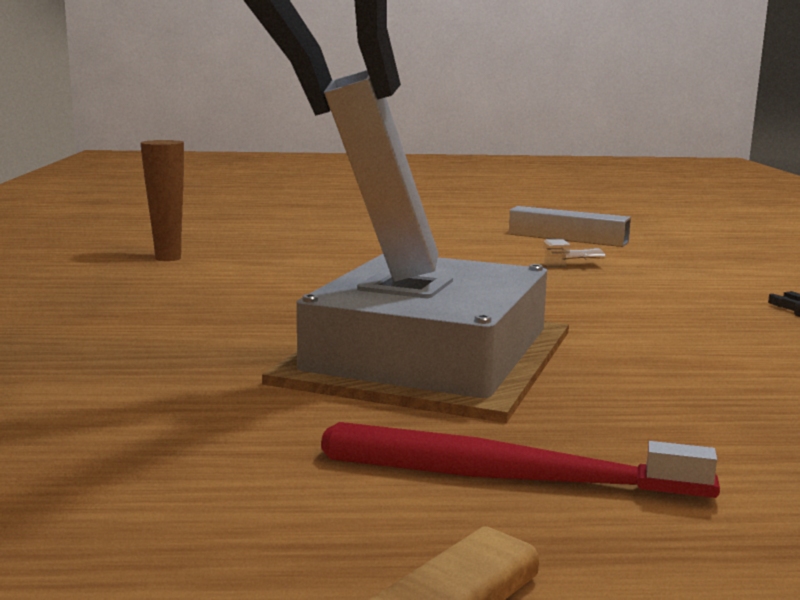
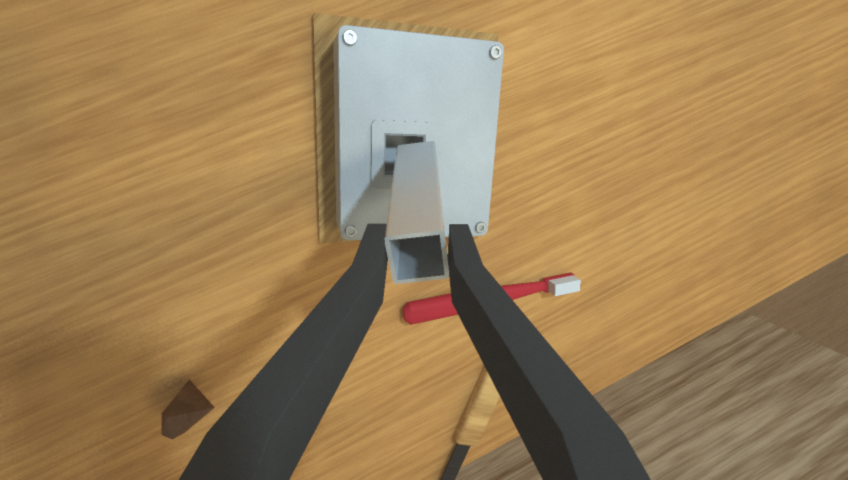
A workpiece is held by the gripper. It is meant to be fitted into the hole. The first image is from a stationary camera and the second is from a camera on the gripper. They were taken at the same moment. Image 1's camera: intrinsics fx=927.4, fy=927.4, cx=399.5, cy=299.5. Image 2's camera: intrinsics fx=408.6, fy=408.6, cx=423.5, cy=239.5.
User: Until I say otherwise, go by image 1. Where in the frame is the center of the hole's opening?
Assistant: (406, 281)
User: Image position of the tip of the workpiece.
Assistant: (416, 266)
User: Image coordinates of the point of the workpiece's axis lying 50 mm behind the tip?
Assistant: (380, 166)
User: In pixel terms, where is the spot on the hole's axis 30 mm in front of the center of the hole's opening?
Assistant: (407, 216)
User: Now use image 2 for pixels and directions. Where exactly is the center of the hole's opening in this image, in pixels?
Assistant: (404, 155)
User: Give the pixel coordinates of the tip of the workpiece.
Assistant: (418, 161)
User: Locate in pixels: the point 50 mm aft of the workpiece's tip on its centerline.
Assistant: (418, 205)
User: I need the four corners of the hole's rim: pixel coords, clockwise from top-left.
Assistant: (386, 135), (424, 136), (422, 175), (385, 175)
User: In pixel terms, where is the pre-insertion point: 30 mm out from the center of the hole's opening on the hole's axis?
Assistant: (419, 161)
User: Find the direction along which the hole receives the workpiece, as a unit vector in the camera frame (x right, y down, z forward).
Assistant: [-0.28, -0.28, 0.92]
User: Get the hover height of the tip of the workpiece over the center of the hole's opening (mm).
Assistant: 7.8 mm
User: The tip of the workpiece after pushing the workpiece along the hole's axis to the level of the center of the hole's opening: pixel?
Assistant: (414, 160)
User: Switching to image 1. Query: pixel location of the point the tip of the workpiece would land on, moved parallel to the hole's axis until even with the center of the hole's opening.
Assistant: (415, 283)
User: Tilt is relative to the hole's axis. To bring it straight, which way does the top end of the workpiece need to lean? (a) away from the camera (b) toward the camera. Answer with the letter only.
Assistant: a
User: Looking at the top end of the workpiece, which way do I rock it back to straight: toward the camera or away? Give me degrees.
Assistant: Away from the camera, 11°
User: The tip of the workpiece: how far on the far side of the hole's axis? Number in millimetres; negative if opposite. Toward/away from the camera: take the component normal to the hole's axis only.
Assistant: -3.9
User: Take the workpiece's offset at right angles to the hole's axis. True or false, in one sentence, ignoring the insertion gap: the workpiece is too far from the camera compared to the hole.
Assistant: False, it is not too far from the camera.
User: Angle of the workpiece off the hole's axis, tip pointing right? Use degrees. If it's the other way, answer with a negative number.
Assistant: 19
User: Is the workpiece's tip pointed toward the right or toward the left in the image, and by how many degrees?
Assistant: Toward the right, 19°
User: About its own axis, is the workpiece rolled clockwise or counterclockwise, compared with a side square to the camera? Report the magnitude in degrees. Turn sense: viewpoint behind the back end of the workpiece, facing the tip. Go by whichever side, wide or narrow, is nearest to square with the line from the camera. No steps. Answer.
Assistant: clockwise, 14 deg
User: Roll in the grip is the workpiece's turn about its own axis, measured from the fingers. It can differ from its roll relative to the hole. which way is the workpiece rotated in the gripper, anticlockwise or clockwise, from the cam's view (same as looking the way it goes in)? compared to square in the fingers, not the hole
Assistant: anticlockwise
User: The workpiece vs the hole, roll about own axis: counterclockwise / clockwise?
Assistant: counterclockwise
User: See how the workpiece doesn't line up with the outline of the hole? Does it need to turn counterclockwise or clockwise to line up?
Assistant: clockwise
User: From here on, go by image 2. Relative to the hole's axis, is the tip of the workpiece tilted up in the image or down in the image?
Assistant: up
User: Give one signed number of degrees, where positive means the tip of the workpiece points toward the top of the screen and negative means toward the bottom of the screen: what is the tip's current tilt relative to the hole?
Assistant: 20
